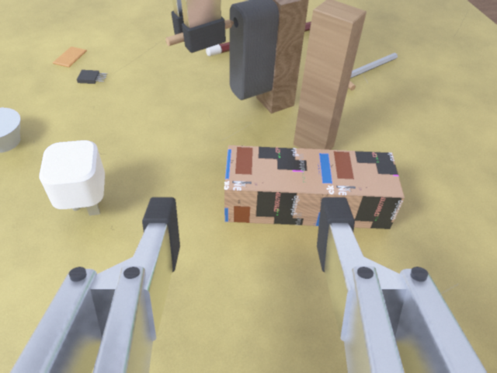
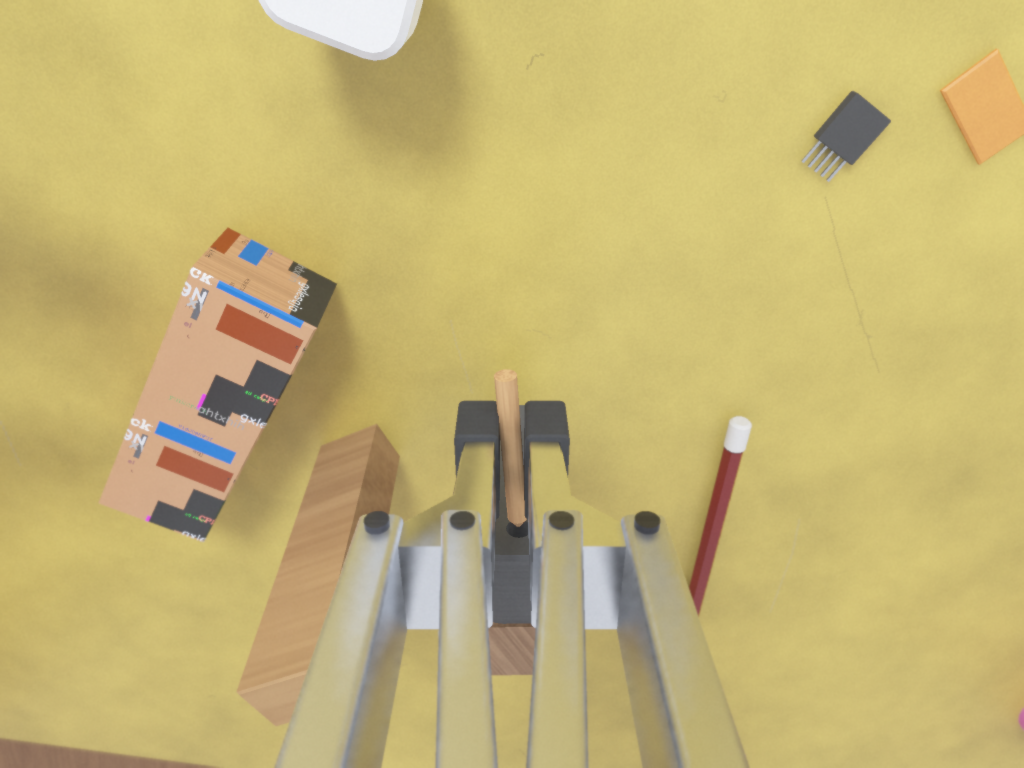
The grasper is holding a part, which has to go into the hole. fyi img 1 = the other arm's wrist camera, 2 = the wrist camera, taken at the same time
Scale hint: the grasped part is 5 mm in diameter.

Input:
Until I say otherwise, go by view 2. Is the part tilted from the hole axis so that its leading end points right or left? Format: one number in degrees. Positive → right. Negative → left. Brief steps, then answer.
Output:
Leading end at (518, 525)
30 mm back along its center line: (510, 431)
If it were straight, that would be at (519, 430)
The difference has a component of 8.8 px left
At about 4.35 px/mm, that's 8.8 / 4.35 = 2.0 mm
Its back end leans asin(2.0 / 30) = 4° that way, so its leading end points right
So: 4
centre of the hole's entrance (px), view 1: (235, 22)
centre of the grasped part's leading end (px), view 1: (233, 22)
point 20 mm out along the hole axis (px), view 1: (206, 29)
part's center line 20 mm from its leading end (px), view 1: (205, 30)
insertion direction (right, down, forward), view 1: [0.87, -0.35, 0.35]
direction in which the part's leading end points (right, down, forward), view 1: [0.83, -0.40, 0.39]
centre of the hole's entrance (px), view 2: (518, 528)
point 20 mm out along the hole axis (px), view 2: (519, 468)
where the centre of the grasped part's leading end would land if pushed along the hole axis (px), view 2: (518, 530)
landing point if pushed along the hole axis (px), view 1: (235, 21)

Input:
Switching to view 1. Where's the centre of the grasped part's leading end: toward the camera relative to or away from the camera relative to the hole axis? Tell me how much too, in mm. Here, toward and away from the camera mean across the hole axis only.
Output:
0.4 mm toward
